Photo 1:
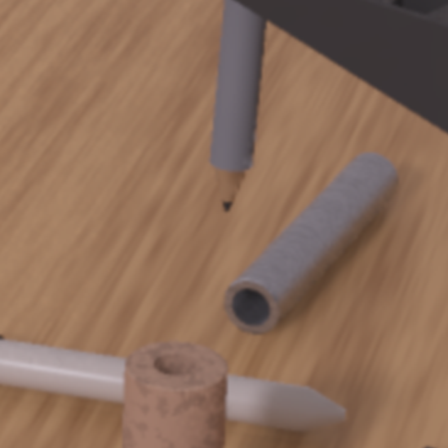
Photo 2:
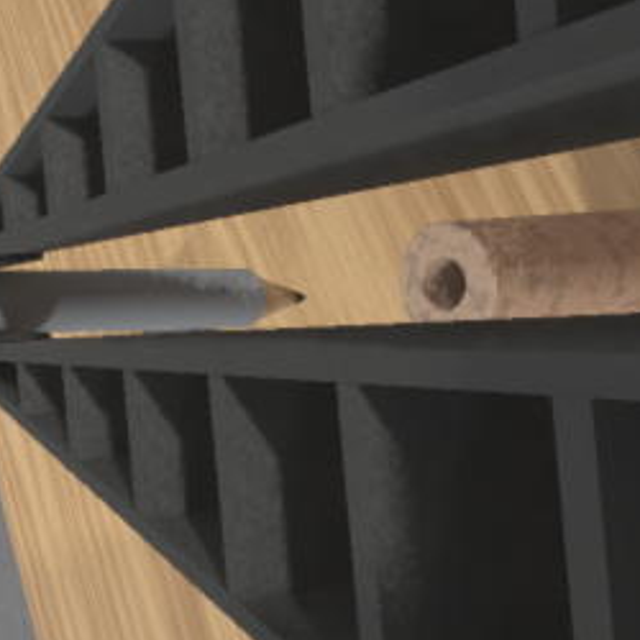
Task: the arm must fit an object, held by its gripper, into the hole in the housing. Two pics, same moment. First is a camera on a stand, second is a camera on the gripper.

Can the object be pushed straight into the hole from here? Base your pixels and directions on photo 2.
Not yet. Swing the object's tail end 4 deg down in the image, pivoting on its leading end. Shift the object 11.8 mm away from the camera. Then guide it straight in.

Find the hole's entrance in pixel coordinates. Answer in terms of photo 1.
(176, 364)

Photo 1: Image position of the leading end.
(226, 211)

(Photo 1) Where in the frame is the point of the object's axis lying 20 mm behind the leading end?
(234, 123)

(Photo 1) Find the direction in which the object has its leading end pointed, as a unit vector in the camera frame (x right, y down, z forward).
[-0.14, 0.90, 0.41]

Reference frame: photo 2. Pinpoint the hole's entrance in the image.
(443, 283)

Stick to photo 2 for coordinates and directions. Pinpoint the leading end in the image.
(304, 297)

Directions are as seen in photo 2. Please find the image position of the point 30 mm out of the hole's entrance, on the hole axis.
(313, 296)

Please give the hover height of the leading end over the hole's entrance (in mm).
41.3

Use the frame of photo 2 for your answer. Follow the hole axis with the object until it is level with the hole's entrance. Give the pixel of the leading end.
(496, 278)

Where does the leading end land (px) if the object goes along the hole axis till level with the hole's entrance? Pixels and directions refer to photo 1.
(218, 381)
